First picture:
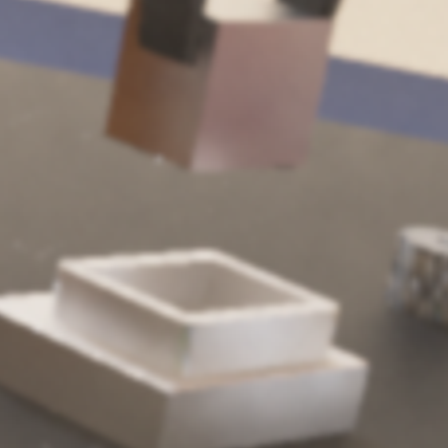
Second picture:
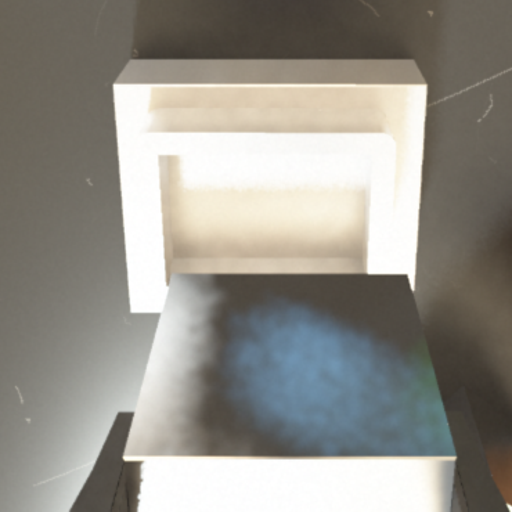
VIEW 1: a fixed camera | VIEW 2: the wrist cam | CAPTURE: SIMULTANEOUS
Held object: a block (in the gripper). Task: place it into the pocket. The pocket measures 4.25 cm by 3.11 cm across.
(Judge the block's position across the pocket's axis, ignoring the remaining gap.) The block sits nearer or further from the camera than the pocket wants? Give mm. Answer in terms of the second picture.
Further, 2 mm.

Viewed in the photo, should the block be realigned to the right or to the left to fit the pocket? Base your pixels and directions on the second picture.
Left

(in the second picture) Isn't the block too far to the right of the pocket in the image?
Yes

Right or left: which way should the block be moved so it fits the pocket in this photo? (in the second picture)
left
